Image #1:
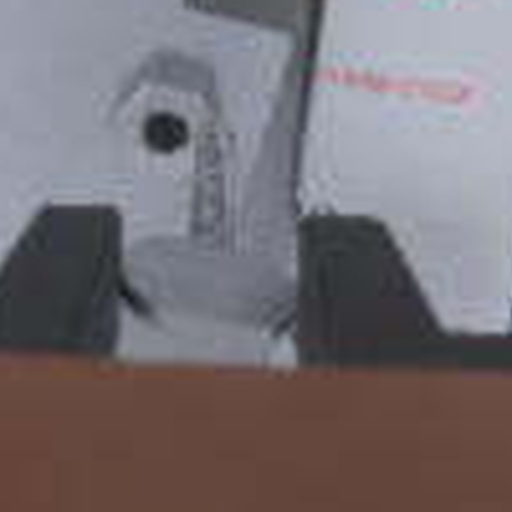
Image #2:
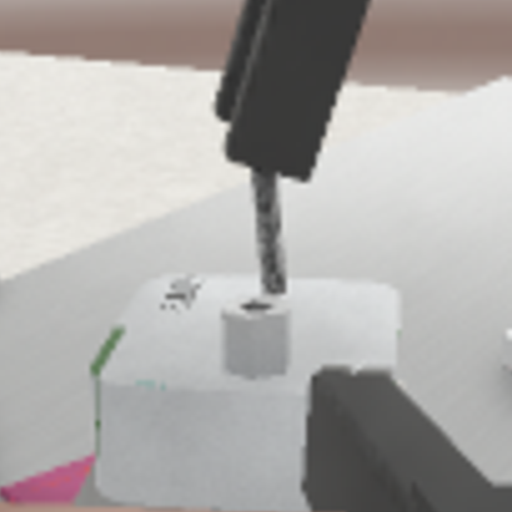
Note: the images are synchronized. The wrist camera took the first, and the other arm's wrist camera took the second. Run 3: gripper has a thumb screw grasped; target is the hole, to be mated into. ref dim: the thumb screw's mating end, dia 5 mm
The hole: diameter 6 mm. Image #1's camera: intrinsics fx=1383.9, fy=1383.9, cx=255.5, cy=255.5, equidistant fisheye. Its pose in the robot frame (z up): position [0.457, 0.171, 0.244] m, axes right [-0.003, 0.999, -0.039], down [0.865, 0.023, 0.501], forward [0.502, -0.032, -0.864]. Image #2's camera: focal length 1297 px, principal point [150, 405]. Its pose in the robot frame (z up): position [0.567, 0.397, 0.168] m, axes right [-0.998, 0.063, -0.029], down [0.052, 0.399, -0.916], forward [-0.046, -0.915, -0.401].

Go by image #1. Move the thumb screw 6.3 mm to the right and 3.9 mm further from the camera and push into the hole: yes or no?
No. That move goes the wrong way. Swing the thumb screw's rear end 4° to the left and 5° nearer to the camera, pivoting on its leading end. Move the thumb screw 6.3 mm to the left and 3.9 mm further from the camera. Then slide it straight in.
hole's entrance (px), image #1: [164, 135]
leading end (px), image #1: [214, 134]
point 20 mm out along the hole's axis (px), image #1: [147, 208]
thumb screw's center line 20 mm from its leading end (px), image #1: [211, 224]
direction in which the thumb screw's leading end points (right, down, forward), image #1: [0.00, -0.59, 0.81]
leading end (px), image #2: [274, 292]
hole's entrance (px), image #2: [256, 305]
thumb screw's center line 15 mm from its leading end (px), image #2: [268, 217]
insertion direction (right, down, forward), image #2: [0.03, 0.92, 0.40]
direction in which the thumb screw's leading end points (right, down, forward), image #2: [0.13, 0.89, 0.44]
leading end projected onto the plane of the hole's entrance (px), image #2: [274, 316]
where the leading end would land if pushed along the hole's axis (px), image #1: [217, 118]
